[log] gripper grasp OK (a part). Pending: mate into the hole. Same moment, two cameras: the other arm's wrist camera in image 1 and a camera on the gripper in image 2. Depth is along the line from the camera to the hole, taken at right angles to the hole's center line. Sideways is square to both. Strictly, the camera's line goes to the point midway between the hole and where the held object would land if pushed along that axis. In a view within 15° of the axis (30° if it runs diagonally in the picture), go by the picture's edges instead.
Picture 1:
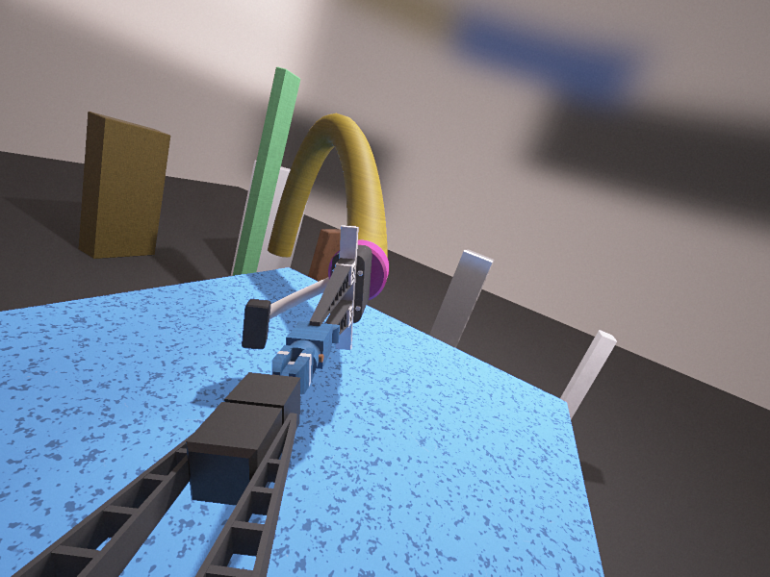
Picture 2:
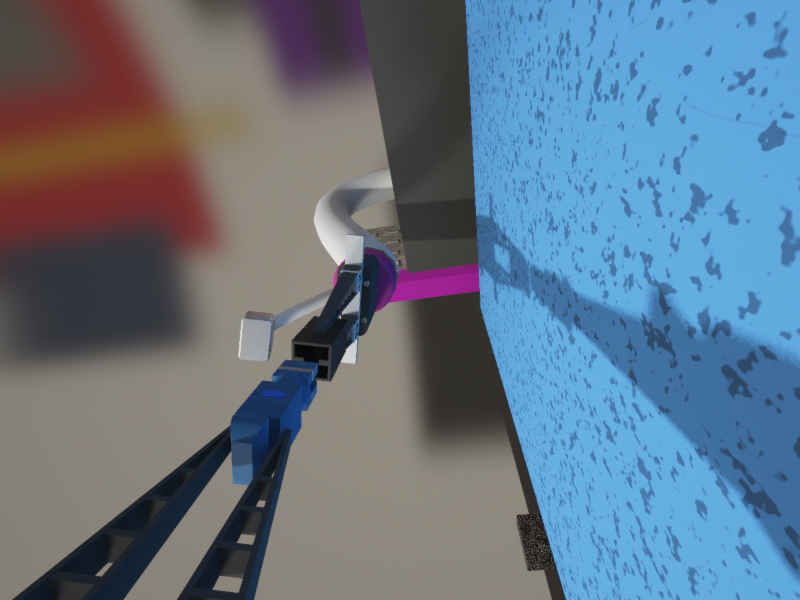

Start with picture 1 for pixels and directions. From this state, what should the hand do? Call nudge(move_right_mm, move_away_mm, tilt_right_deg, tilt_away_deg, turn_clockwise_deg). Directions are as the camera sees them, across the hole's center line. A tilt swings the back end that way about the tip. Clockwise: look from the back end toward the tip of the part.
nudge(0.0, -0.1, 0, 0, 0)
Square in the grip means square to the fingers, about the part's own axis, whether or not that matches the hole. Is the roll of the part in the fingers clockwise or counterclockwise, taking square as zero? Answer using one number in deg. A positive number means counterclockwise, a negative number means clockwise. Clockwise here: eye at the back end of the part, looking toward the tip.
0
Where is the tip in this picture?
(284, 383)
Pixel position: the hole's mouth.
(275, 397)
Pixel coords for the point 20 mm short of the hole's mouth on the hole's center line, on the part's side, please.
(290, 374)
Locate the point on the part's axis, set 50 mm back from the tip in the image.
(313, 339)
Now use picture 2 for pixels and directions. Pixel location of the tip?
(304, 371)
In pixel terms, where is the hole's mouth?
(311, 361)
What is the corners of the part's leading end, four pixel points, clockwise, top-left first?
(294, 360), (315, 362), (314, 381), (294, 379)
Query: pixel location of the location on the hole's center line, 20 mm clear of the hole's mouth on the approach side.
(299, 379)
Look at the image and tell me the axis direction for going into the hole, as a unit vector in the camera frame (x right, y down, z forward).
[0.04, -0.26, 0.96]
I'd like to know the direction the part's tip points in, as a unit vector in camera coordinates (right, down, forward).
[0.05, -0.26, 0.96]
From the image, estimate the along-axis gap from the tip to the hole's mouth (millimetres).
11.6 mm
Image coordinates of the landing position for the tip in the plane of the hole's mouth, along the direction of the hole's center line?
(311, 361)
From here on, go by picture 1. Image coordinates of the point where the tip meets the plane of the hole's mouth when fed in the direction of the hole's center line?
(275, 397)
